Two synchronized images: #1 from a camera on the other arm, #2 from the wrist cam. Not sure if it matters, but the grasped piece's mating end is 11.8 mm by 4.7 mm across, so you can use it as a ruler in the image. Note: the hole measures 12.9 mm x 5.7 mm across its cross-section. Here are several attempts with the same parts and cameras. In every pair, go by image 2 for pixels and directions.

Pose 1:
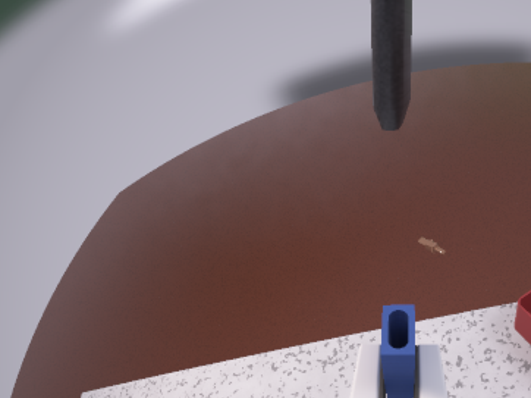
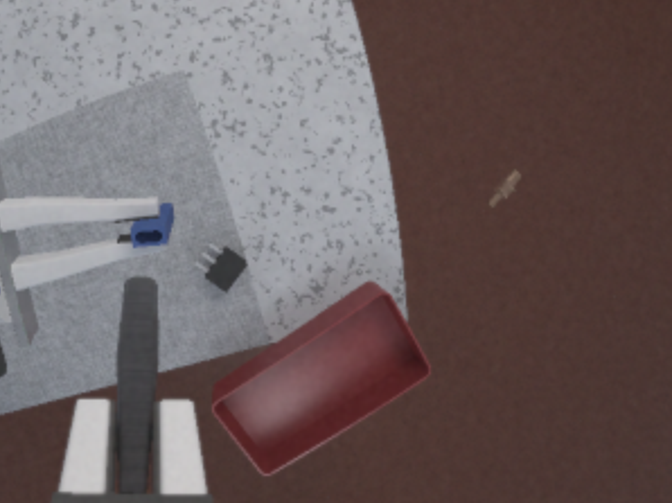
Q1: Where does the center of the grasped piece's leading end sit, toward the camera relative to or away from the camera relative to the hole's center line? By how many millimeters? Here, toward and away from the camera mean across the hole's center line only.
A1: toward, 1.7 mm

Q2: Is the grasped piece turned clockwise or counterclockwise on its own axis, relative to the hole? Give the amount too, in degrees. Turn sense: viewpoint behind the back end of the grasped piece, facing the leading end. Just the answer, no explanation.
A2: clockwise, 9°

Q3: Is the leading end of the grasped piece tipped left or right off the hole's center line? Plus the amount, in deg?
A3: left, 6°

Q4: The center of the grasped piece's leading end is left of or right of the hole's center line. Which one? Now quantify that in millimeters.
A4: right, 3.4 mm

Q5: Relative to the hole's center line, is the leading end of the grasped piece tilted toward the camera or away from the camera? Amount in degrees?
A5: away, 2°

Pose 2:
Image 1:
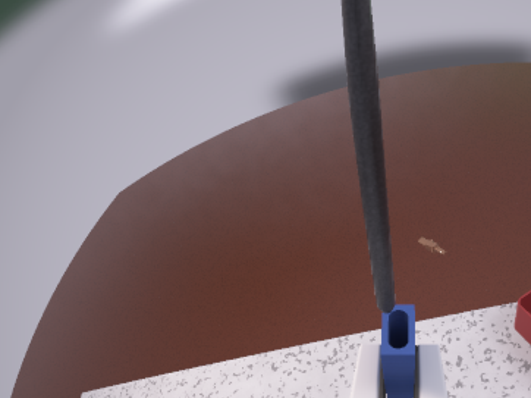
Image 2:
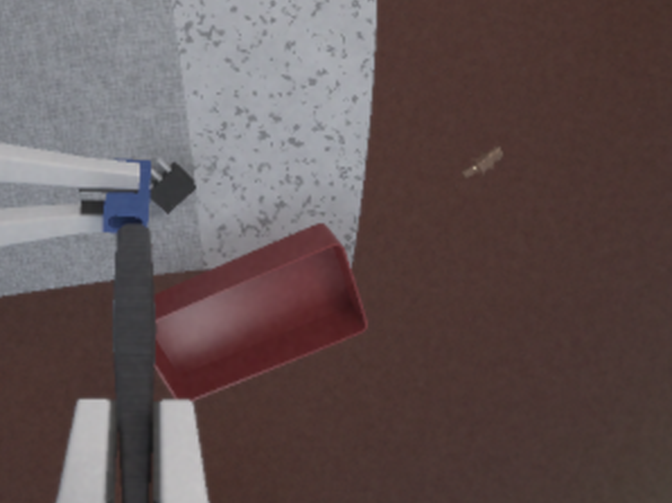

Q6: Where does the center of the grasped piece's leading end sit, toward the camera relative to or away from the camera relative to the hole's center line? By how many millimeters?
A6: toward, 3.0 mm

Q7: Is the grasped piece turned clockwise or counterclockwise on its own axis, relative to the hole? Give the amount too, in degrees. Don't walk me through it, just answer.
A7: counterclockwise, 3°

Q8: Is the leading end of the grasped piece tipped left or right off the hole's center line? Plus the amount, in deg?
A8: left, 3°

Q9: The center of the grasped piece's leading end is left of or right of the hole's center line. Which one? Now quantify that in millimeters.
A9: right, 3.1 mm

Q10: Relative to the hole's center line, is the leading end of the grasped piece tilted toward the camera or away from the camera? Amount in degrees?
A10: away, 2°

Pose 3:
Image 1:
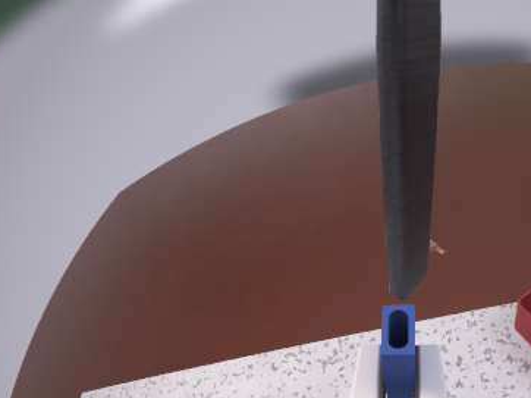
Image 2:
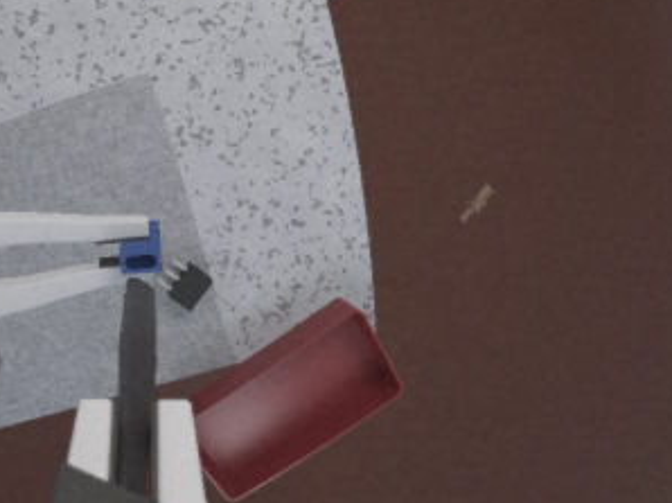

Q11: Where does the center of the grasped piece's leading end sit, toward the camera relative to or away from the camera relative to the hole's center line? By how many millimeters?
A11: away, 2.7 mm

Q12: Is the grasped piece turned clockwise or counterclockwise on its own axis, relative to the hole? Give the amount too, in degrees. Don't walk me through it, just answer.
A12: clockwise, 36°

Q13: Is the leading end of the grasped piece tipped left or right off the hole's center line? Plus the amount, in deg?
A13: 0°

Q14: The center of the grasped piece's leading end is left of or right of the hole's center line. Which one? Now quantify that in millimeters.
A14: right, 0.6 mm

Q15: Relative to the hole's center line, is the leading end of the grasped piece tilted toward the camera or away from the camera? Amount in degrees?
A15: 0°

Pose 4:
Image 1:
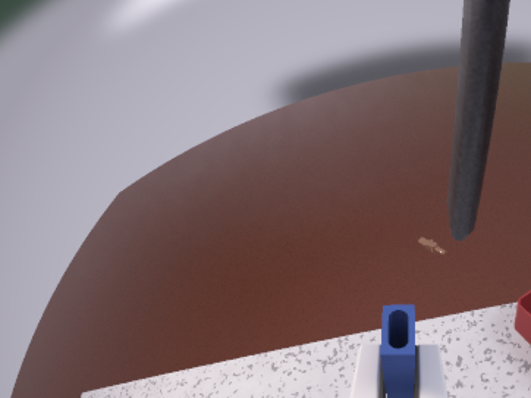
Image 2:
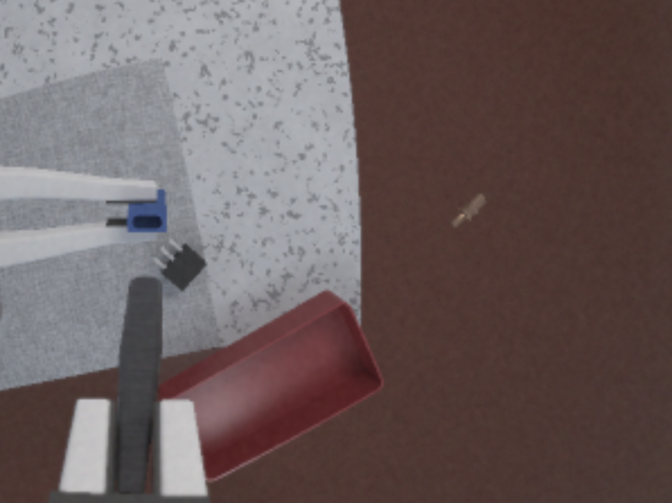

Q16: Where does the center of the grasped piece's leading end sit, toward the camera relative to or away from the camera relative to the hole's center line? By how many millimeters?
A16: away, 12.3 mm

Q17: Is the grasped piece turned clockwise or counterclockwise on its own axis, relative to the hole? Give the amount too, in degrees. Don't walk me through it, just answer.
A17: clockwise, 1°

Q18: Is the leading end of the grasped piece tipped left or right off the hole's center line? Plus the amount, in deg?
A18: right, 1°

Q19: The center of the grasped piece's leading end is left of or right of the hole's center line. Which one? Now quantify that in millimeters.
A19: right, 0.7 mm

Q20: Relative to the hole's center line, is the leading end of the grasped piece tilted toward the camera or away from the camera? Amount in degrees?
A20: 0°
